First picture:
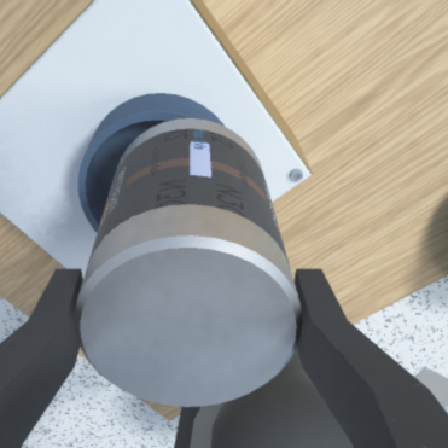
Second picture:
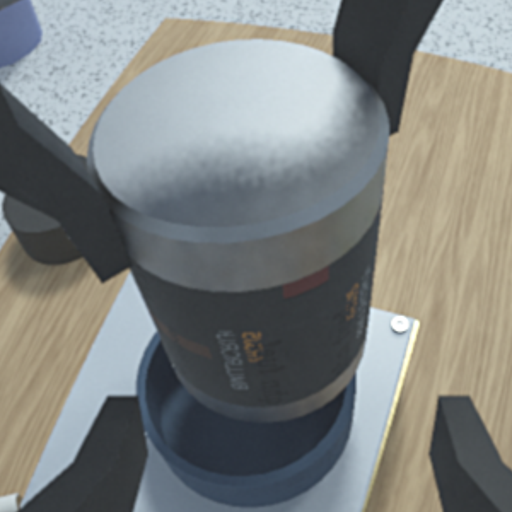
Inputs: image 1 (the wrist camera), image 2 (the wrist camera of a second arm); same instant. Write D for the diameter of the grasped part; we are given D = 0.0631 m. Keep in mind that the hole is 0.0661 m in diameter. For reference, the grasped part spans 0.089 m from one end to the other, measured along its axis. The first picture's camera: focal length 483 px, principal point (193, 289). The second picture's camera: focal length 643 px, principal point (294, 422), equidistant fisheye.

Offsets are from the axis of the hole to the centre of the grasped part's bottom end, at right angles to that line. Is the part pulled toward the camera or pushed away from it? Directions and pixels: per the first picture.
pulled

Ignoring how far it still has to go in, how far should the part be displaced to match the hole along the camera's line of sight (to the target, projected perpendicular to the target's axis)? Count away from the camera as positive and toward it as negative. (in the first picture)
+7 mm

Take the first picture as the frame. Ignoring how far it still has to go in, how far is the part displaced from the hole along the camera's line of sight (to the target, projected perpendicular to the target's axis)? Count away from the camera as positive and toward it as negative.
-7 mm

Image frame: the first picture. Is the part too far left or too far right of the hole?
right

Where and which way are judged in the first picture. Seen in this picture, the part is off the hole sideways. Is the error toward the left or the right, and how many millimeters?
Toward the right, 12 mm
